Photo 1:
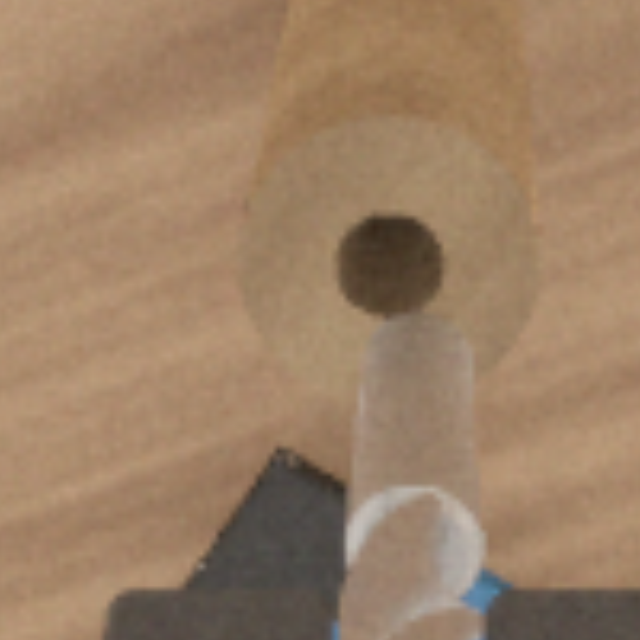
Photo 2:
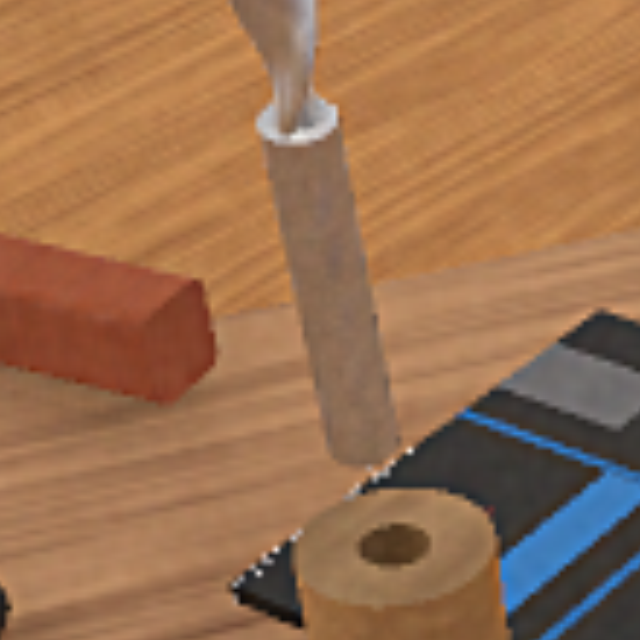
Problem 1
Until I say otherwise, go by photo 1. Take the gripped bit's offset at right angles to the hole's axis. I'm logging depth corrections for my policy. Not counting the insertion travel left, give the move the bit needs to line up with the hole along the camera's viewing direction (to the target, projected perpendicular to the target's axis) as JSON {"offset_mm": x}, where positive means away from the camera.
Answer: {"offset_mm": -2.9}
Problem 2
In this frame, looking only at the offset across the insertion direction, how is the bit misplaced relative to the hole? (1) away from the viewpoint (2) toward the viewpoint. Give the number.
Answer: 1
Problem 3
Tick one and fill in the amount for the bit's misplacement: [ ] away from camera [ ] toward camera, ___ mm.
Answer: Away from camera, 2.9 mm
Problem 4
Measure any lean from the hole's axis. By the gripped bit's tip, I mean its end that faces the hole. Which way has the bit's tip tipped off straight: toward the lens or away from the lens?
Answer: Away from the lens, by 7.1°.
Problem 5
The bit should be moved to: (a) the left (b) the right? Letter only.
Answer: a
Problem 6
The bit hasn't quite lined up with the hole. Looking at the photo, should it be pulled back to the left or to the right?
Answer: It should be pulled back to the left.
